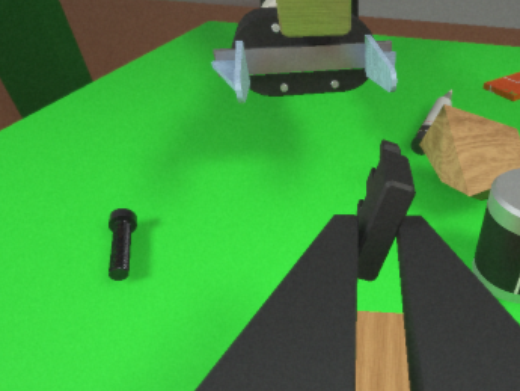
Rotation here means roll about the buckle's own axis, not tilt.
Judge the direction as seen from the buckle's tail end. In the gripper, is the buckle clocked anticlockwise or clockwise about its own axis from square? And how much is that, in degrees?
Clockwise, 18 degrees
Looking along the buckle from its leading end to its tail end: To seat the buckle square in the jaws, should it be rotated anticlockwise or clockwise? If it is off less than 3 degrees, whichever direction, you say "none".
Clockwise
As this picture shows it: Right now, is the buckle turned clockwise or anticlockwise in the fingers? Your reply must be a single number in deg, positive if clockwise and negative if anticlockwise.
18
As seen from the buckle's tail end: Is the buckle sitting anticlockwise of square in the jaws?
No
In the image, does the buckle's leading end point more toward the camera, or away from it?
Away
